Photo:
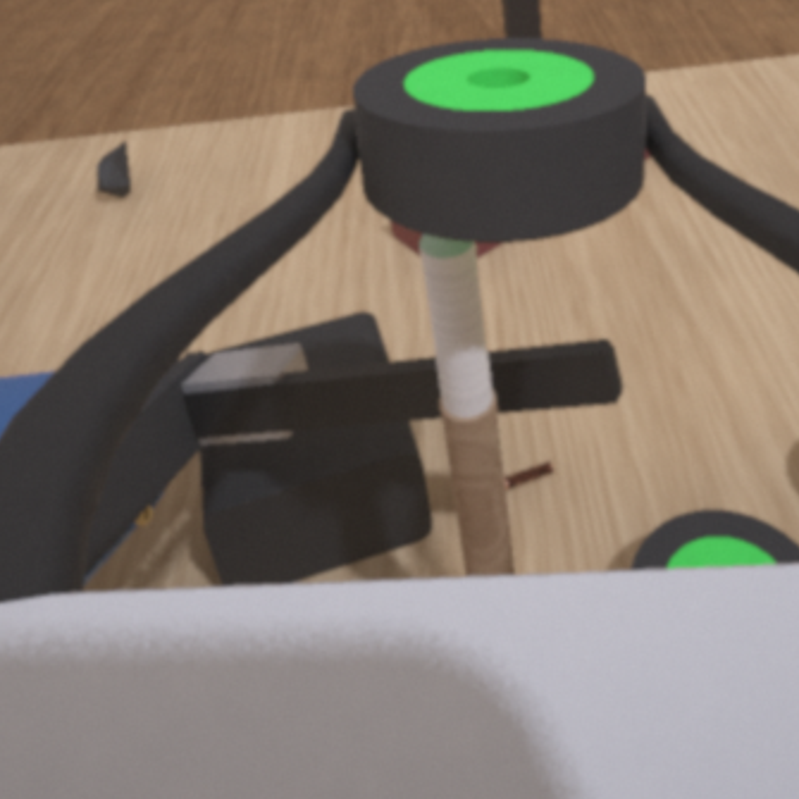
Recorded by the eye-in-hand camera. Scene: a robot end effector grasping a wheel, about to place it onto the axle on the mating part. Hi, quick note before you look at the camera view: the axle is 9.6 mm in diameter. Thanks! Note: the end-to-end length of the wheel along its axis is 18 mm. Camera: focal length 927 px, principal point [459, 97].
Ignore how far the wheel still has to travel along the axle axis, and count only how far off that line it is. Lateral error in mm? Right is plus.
10.7 mm
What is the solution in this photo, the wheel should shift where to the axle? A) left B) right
A
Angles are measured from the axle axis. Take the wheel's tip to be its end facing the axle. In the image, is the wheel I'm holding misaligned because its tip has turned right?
No
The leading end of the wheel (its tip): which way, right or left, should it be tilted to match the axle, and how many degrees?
Right, 3.1°
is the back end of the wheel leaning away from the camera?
yes
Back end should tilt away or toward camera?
toward
